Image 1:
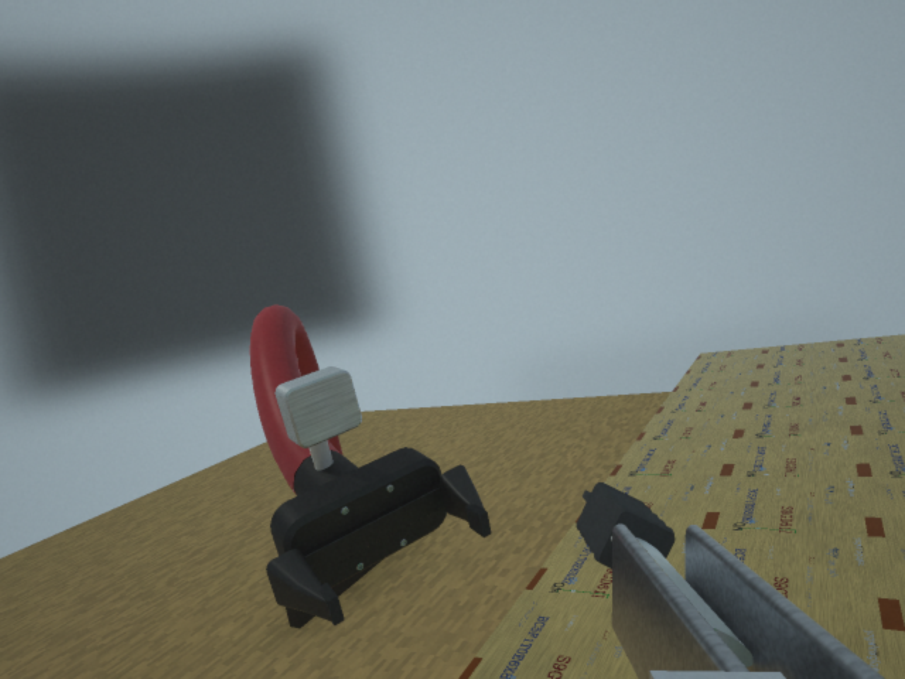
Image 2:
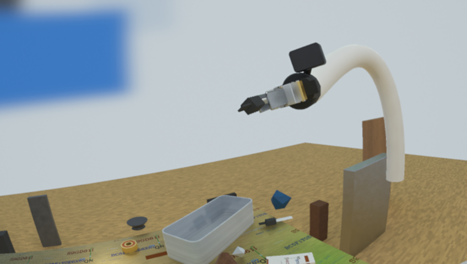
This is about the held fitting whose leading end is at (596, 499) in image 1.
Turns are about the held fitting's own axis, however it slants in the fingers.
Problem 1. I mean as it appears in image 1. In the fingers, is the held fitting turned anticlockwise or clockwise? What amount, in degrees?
26° clockwise
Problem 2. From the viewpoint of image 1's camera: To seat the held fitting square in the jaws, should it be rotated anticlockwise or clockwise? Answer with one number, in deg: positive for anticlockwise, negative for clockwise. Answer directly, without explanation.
+26
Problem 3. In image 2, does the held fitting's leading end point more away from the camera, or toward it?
toward
